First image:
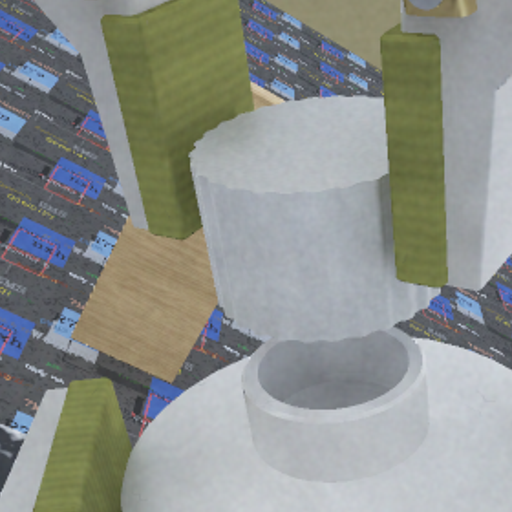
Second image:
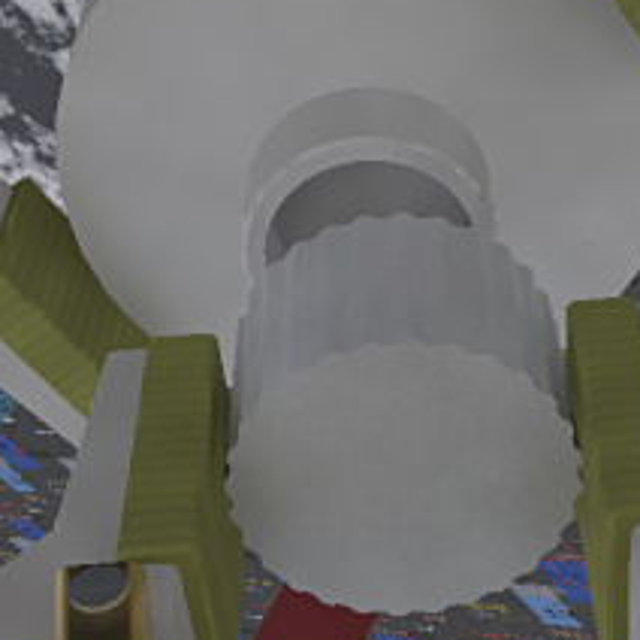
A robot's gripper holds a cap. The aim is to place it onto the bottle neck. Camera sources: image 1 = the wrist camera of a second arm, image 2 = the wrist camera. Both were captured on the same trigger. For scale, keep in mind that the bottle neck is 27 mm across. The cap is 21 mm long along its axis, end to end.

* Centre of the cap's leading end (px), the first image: (331, 279)
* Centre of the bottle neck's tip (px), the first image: (333, 364)
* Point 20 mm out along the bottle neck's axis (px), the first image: (318, 239)
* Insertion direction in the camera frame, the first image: [0.09, 0.80, 0.60]
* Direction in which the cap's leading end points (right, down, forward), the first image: [0.10, 0.79, 0.60]
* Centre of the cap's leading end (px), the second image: (396, 353)
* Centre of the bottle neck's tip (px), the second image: (370, 254)
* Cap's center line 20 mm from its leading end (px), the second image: (403, 482)
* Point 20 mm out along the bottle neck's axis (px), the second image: (375, 370)
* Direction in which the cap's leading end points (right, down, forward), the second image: [-0.03, -0.62, 0.78]
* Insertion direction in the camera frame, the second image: [-0.03, -0.63, 0.77]
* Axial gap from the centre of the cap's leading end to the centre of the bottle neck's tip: 10.9 mm
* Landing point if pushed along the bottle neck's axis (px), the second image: (393, 291)
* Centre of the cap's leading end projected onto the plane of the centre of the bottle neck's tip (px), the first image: (338, 344)
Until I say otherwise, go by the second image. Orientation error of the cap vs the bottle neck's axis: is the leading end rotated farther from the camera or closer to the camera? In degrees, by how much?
Farther, 1°
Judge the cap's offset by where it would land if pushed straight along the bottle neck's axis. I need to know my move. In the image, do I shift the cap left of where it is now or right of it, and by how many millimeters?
Left of it, 2.2 mm
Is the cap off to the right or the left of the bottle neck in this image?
The right
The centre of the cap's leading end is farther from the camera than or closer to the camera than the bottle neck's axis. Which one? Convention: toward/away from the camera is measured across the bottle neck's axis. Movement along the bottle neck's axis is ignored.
Farther
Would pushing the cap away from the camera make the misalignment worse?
Yes
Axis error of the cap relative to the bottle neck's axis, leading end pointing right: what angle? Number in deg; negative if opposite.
0
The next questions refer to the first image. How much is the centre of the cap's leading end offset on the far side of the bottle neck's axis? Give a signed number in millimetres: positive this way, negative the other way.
5.2
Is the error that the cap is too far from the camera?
Yes
